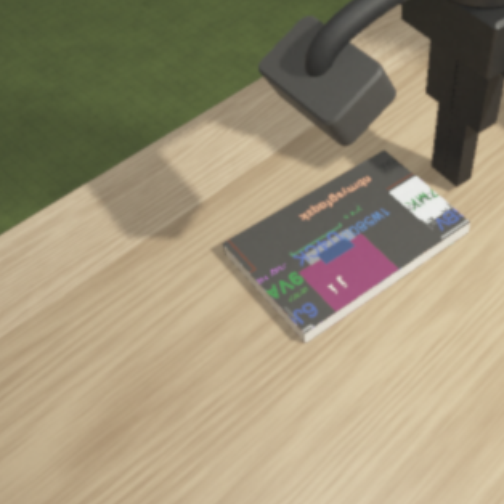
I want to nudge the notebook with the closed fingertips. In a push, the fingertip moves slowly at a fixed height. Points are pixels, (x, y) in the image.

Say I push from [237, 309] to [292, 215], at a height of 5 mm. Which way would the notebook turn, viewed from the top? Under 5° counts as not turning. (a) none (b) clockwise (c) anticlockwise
b
